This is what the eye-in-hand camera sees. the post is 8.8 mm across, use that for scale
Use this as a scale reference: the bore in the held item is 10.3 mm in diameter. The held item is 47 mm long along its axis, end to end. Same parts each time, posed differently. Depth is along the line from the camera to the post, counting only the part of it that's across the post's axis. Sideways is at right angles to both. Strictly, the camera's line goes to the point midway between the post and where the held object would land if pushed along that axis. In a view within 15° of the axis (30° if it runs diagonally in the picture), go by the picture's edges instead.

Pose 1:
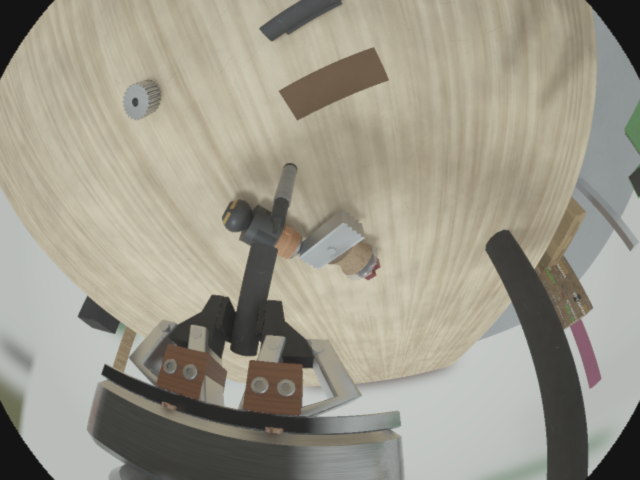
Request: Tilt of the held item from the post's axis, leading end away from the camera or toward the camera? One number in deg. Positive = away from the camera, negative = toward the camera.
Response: -34
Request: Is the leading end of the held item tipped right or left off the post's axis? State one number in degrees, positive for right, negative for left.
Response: 1
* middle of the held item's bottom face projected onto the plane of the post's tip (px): (269, 227)

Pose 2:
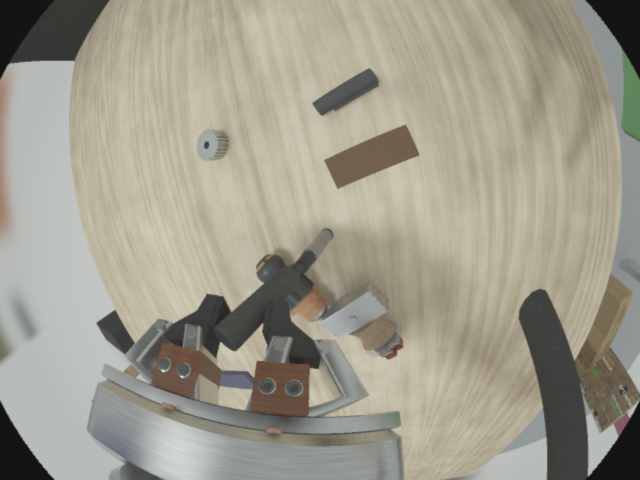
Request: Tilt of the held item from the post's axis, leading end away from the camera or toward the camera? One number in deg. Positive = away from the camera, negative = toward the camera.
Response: -10
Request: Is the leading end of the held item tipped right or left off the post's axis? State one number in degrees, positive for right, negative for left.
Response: 5
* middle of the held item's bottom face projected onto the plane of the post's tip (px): (291, 274)

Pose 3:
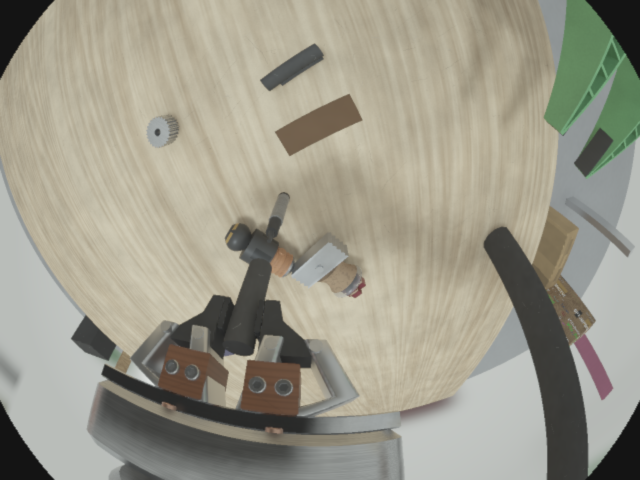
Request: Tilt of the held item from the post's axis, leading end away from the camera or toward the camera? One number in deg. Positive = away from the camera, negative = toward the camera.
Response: 0
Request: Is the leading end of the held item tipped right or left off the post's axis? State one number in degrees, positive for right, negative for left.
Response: 0
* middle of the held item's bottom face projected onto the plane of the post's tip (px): (269, 241)

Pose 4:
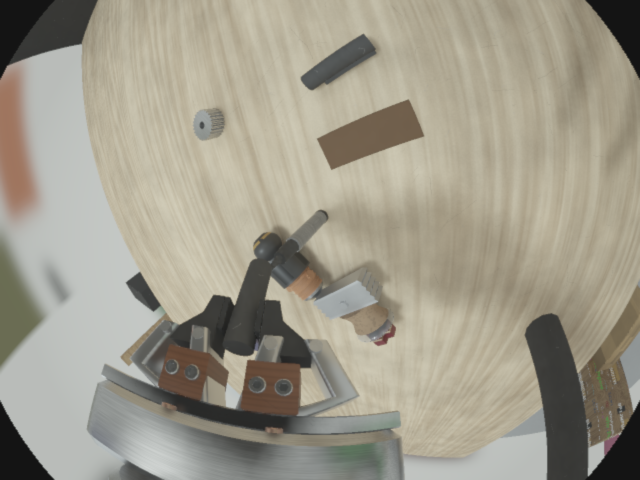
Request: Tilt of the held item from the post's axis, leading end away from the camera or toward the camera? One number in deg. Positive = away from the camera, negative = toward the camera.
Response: 15
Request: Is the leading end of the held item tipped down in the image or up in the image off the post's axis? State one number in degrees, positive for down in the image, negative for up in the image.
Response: -19
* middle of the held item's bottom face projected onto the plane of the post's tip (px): (264, 263)

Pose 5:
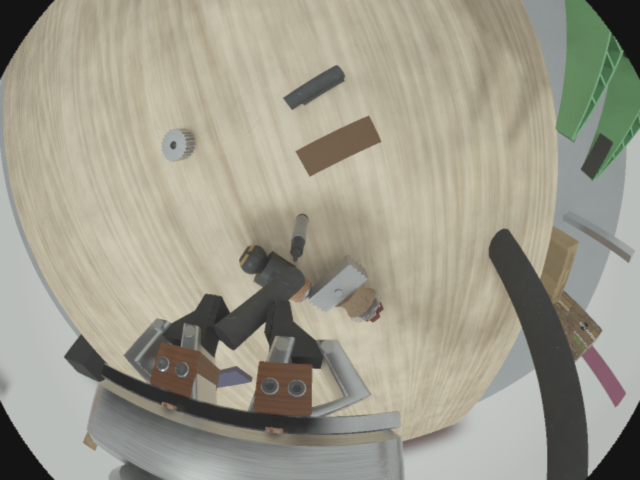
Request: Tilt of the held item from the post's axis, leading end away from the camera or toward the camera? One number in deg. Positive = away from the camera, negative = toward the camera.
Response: -9
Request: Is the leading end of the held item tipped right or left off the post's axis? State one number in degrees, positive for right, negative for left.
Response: 30
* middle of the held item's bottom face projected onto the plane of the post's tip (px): (298, 258)

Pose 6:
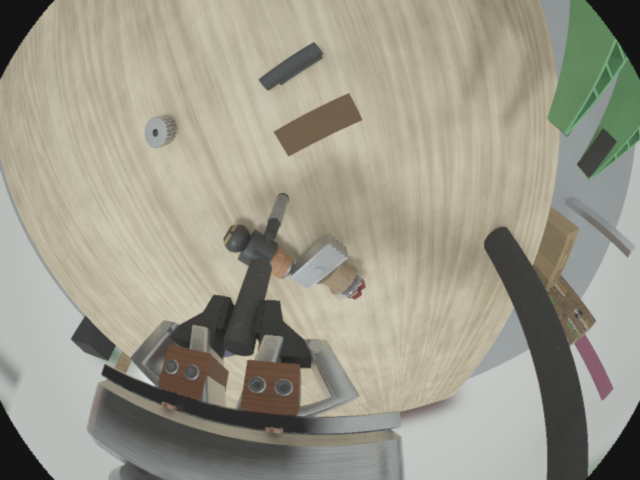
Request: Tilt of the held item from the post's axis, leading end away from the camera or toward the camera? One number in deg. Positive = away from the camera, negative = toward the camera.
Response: 0
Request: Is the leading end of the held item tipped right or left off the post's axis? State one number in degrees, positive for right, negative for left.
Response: 0
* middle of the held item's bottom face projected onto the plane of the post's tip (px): (268, 243)

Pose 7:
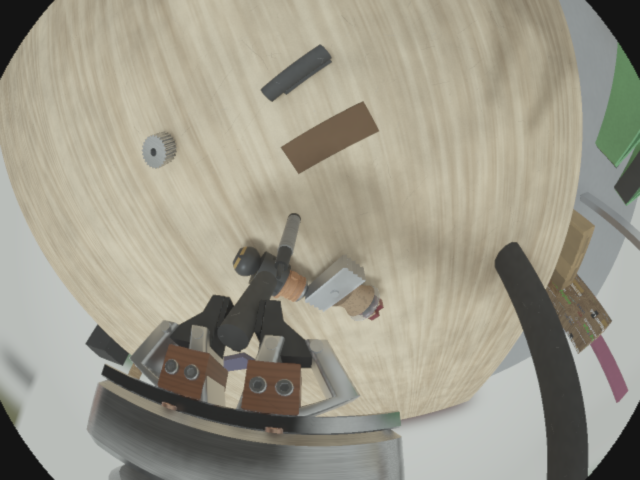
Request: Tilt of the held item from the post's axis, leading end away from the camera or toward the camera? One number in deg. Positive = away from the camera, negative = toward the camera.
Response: 17
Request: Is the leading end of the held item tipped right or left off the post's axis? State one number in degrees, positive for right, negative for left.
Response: 6
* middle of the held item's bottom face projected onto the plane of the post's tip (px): (267, 276)

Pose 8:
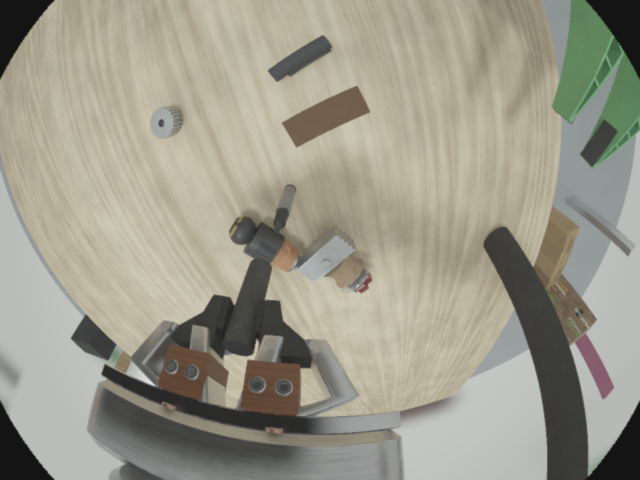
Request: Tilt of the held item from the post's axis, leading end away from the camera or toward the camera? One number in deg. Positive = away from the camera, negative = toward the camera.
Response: 0
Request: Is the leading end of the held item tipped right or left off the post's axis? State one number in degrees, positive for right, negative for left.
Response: 0
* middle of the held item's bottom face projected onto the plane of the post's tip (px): (269, 241)
